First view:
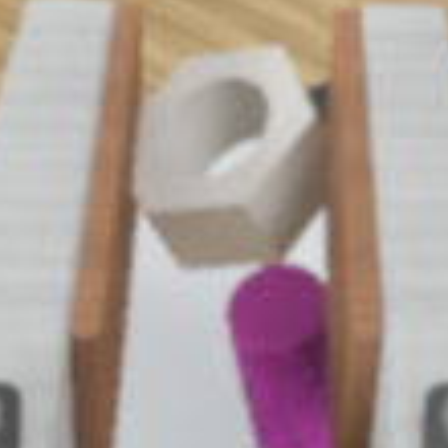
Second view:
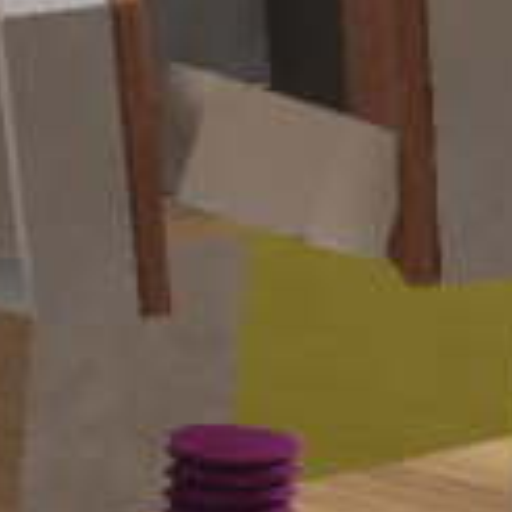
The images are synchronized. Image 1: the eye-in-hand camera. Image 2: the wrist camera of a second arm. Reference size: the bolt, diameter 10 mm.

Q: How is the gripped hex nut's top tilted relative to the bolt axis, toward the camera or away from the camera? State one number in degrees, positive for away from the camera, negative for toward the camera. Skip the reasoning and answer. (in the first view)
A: -1

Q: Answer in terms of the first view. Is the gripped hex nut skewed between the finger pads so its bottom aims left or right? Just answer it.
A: right

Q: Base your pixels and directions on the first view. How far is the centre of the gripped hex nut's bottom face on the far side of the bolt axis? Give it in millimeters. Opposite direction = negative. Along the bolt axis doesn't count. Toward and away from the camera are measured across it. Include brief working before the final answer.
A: The first view: bottom at (251, 187), bolt at (276, 302)
The second view: bottom at (255, 221), bolt at (234, 437)
Let g be the gap along the axis, d the offset away from the first view's camera, and s the offset to the right in the first view
s ≈ -0.1 mm
In the first view it looks 9.7 mm out along the axis: 0.63 g + 0.78 d = 9.7
In the second view it looks 15.1 mm out along the axis: 0.98 g - 0.19 d - 0.05 s = 15.1
Solving: g = 15.4 mm, d = 0.0 mm
Answer: 0.0

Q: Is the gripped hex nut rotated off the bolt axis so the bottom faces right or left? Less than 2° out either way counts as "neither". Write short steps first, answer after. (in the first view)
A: Bottom at (251, 187)
10 mm back along its center line: (206, 115)
If it were straight, that would be at (234, 104)
The difference has a component of 29.4 px left
At about 12.09 px/mm, that's 29.4 / 12.09 = 2.4 mm
Its top leans asin(2.4 / 10) = 14° that way, so its bottom points right
Answer: right

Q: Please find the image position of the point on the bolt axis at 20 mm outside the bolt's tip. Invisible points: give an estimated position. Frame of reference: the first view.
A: (244, 149)

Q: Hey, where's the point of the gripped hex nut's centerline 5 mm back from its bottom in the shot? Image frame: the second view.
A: (278, 151)

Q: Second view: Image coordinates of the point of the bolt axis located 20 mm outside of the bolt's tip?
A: (260, 154)

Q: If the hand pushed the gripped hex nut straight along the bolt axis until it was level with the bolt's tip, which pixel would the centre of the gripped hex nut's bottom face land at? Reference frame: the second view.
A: (235, 437)

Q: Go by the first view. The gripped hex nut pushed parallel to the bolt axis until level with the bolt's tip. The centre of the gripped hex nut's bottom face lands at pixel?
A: (276, 303)
